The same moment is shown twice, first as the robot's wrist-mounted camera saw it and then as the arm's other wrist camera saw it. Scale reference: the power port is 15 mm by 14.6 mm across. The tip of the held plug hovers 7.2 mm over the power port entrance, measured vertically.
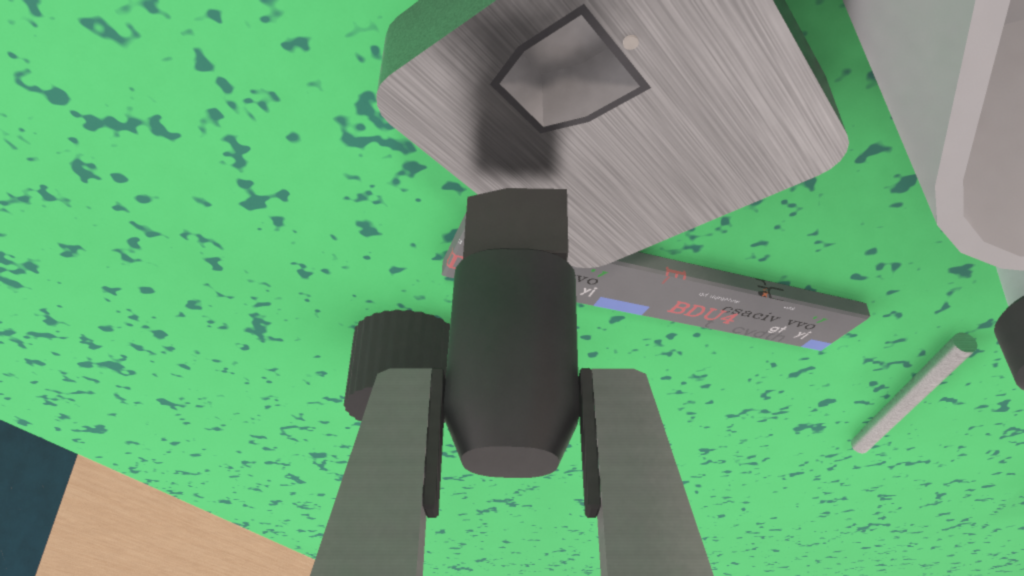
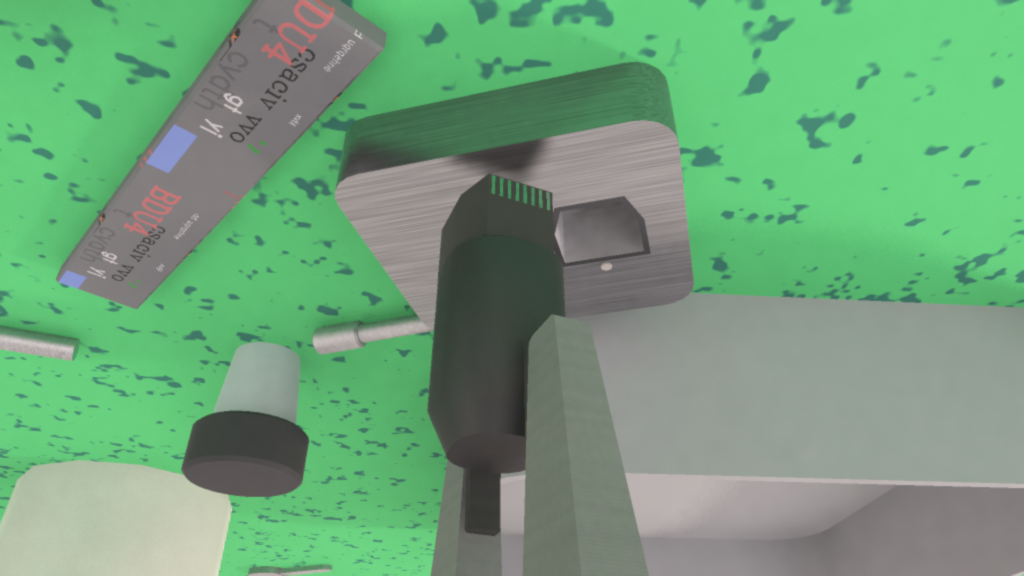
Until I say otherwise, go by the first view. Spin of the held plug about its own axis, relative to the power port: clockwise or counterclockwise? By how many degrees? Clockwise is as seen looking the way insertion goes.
Clockwise, 38°

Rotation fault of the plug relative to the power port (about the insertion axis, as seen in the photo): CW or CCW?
CW

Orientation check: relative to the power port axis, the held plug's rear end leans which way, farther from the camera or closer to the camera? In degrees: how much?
Farther, 1°

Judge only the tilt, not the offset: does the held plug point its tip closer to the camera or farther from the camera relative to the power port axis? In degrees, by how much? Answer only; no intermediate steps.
Closer, 1°

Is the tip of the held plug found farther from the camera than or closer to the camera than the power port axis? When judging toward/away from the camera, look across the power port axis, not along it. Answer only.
Farther

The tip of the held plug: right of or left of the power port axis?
Left

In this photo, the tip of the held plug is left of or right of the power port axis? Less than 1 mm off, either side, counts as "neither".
Left
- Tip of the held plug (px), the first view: (516, 217)
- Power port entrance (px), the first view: (565, 80)
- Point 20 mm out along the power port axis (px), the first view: (572, 190)
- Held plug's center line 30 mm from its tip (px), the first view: (511, 395)
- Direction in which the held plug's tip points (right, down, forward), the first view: [0.02, -0.84, 0.55]
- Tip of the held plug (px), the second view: (501, 212)
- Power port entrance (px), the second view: (597, 232)
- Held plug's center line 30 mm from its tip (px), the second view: (498, 386)
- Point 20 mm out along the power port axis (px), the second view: (605, 331)
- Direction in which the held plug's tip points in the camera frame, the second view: [0.01, -0.81, 0.59]
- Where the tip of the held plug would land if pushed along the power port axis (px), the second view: (502, 177)
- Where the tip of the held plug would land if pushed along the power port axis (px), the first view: (516, 182)

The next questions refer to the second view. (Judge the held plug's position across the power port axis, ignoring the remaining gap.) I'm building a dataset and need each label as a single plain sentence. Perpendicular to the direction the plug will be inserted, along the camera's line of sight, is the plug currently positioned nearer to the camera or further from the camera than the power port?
It is positioned nearer to the camera.

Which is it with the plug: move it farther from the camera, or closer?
Move it farther from the camera, 15 mm.
